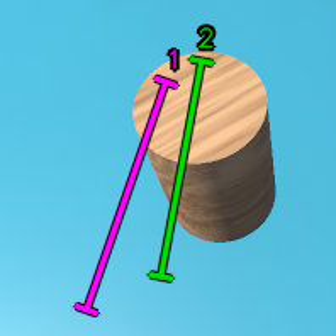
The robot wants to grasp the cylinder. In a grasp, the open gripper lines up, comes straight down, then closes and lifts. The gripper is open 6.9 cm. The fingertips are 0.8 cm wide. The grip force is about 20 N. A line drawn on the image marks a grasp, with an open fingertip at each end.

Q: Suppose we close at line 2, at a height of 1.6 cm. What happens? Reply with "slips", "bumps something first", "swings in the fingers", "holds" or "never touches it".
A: holds
